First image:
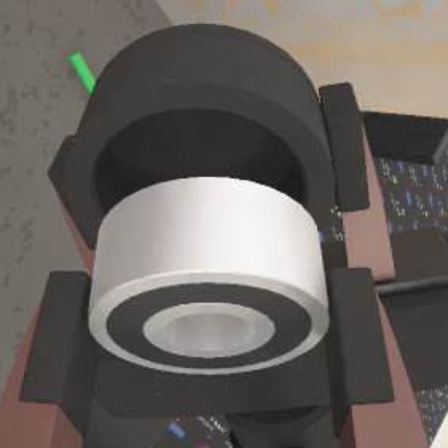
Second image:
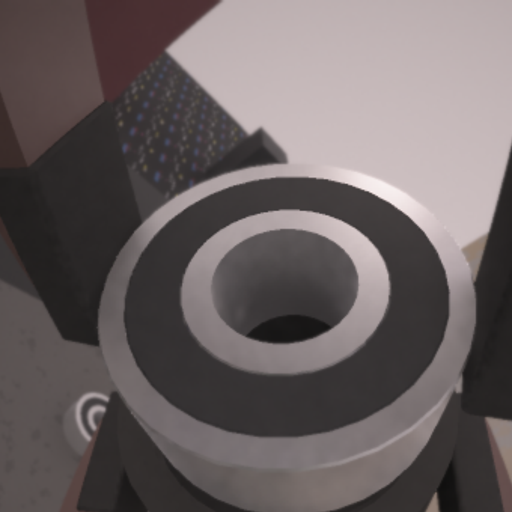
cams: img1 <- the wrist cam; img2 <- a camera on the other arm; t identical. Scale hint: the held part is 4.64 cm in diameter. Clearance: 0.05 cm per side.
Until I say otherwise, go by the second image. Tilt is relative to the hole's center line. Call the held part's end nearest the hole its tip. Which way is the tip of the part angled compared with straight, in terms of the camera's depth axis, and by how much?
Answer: Away from the camera, 7°

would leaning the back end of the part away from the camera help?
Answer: yes

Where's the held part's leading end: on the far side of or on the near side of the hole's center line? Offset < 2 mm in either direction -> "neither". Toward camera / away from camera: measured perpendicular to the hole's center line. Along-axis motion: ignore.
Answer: Near side
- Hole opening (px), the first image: [198, 198]
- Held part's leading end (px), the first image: [208, 250]
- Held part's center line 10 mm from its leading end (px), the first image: [208, 291]
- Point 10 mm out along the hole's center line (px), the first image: [195, 231]
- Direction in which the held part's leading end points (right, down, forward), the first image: [-0.05, -0.80, 0.59]
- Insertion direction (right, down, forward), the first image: [-0.02, -0.73, 0.68]
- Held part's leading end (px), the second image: [291, 362]
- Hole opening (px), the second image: [284, 395]
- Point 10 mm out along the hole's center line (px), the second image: [280, 360]
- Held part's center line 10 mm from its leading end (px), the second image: [288, 324]
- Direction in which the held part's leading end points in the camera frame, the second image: [-0.02, 0.52, 0.86]
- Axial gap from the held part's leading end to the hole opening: 13.2 mm
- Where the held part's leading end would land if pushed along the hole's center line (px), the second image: [296, 408]
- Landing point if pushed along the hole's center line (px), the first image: [210, 205]

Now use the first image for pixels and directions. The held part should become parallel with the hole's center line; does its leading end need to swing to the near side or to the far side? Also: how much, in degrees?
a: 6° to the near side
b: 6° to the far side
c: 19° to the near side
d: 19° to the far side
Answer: b

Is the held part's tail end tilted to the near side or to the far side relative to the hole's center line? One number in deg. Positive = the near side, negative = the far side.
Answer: -6
